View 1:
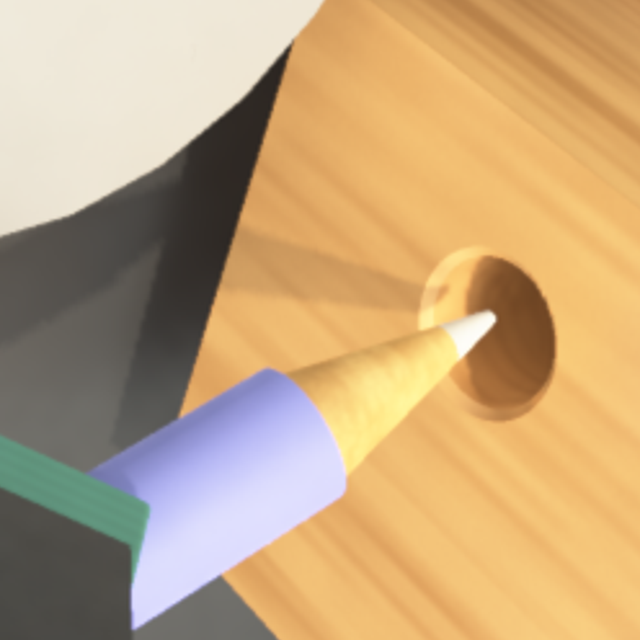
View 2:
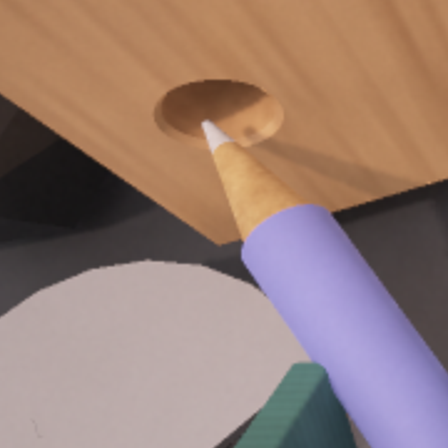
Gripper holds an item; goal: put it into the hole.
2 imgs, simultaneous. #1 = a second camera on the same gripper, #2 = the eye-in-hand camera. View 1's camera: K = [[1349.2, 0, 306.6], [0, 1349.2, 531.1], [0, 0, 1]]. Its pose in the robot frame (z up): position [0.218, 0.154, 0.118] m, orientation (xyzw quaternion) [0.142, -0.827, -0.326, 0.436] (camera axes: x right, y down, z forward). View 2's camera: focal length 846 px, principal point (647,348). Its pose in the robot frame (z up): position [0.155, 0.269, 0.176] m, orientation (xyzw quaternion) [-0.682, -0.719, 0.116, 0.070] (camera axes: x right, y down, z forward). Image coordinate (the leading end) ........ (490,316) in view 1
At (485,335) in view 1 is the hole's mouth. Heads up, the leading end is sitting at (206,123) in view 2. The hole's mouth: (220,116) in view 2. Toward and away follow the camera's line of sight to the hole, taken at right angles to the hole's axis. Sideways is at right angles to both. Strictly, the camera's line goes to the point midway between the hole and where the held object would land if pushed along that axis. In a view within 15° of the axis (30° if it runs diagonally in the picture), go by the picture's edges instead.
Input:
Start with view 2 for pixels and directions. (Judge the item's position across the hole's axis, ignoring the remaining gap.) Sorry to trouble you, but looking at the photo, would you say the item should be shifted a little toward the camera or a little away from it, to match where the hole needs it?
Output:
toward

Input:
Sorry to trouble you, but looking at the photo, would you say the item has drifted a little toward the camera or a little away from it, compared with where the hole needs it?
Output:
away
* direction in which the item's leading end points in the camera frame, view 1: [0.79, -0.51, 0.33]
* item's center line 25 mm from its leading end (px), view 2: (287,236)
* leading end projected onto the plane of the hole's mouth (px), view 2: (206,121)
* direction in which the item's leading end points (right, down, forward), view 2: [-0.61, -0.76, 0.22]
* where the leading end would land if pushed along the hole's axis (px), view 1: (492,316)
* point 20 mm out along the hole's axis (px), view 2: (239,225)
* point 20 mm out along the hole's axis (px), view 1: (354,379)

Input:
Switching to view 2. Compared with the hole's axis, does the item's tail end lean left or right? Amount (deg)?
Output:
20 degrees right

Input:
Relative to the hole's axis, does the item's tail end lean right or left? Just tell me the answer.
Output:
right
